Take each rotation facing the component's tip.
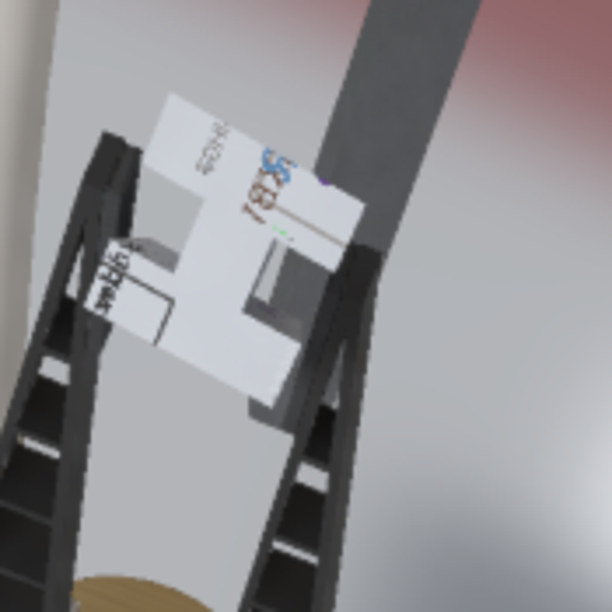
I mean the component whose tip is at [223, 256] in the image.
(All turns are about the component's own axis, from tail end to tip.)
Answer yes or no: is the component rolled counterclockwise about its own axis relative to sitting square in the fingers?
No

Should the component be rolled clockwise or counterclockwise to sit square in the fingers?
Counterclockwise
